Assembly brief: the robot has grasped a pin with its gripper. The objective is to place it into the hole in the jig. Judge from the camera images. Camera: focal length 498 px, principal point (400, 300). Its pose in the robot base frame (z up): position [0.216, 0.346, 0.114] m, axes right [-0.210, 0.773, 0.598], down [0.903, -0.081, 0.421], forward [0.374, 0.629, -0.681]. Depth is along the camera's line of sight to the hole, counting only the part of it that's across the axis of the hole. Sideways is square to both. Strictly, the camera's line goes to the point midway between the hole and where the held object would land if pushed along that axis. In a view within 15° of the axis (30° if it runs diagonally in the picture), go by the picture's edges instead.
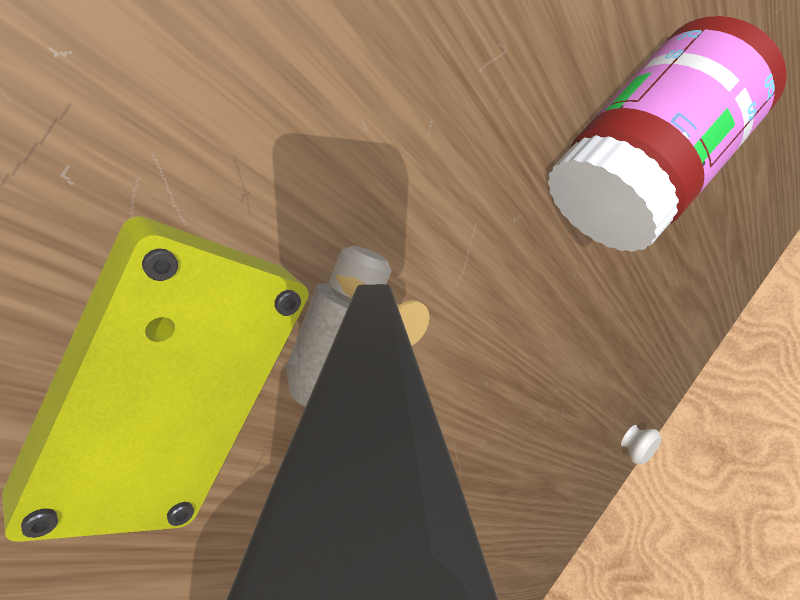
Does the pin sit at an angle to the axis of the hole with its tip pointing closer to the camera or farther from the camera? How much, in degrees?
farther, 3°
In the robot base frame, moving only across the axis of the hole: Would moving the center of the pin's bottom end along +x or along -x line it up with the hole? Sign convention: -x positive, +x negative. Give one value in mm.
-11
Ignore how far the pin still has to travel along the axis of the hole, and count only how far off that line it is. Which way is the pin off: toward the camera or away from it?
Away from the camera, 21 mm.
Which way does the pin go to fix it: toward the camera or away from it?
Toward the camera, 21 mm.
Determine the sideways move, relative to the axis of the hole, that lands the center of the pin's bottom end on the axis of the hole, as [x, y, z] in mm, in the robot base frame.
[10.8, -41.9, 0.0]
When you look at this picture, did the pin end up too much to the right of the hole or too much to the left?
right
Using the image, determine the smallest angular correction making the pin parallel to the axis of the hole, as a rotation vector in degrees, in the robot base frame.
[-1, 3, 0]
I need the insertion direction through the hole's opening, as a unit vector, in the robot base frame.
[0.00, 0.00, -1.00]
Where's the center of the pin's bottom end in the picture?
(336, 276)
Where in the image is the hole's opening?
(160, 329)
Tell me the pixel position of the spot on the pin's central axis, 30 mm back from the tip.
(406, 322)
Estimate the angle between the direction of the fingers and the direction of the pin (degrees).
35°
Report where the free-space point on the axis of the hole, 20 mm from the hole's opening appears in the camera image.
(188, 378)
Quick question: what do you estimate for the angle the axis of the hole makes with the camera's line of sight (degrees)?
32°
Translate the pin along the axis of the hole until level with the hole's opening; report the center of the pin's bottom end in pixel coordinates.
(334, 274)
